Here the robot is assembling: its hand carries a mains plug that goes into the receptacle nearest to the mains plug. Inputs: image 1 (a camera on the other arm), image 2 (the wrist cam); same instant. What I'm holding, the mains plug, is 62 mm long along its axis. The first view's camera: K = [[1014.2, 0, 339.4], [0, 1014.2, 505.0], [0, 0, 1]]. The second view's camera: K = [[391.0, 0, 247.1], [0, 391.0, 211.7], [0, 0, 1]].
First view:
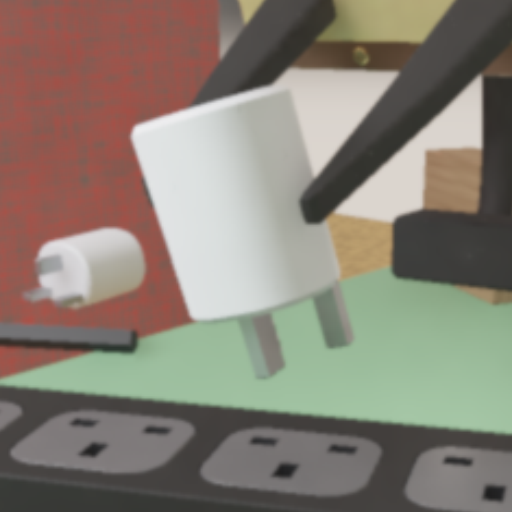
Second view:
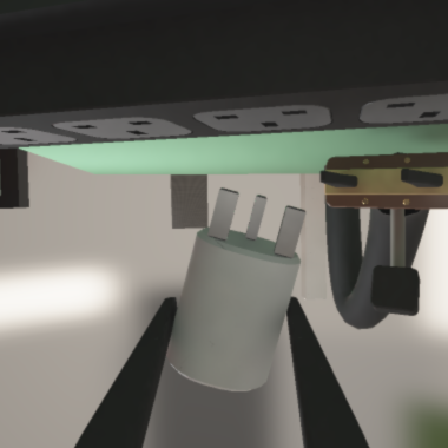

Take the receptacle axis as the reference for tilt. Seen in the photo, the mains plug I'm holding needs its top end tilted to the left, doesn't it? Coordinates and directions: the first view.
No
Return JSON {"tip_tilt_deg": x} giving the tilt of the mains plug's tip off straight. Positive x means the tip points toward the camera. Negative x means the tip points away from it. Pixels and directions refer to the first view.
{"tip_tilt_deg": 5}
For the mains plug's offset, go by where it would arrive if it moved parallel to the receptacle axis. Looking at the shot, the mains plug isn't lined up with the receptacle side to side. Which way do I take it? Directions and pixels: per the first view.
Right
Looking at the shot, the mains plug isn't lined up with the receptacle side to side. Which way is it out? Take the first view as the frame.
Left
